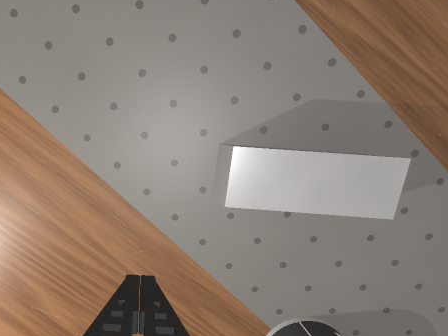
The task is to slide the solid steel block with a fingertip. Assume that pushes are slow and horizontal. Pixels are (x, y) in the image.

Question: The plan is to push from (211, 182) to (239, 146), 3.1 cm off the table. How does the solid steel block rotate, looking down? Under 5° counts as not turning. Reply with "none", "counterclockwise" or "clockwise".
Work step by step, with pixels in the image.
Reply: In the image, it goes mostly up.
The center of mass is at (299, 178). Projected to the push's height, it's at (309, 182).
The push's line passes left of the center of mass.
Pushing up, left of the center of mass, turns it clockwise.
Answer: clockwise
